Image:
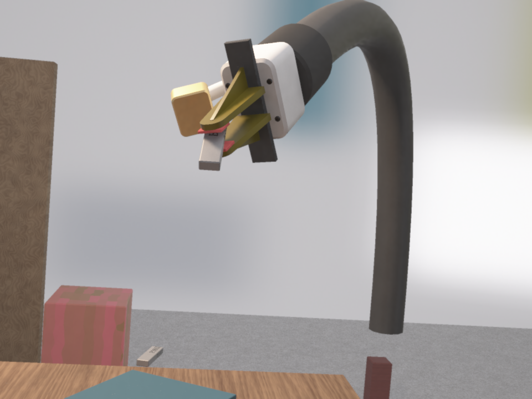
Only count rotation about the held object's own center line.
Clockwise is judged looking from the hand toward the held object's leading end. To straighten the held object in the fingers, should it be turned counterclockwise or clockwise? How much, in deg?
16° clockwise
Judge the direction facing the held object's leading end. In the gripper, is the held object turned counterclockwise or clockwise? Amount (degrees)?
16° clockwise
